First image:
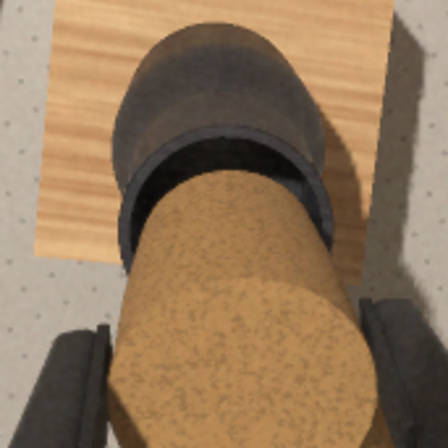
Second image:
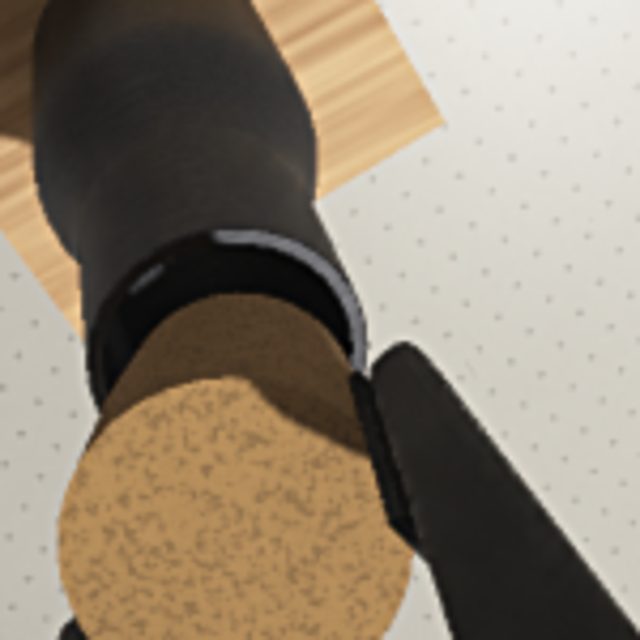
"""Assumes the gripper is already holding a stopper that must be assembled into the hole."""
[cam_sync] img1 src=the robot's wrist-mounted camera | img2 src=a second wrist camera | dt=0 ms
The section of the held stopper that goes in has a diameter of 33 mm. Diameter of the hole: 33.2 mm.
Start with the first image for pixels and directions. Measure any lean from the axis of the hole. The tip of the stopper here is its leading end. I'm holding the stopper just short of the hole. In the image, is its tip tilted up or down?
Up
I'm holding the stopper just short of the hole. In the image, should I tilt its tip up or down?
Down
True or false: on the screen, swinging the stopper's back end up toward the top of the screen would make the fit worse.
False
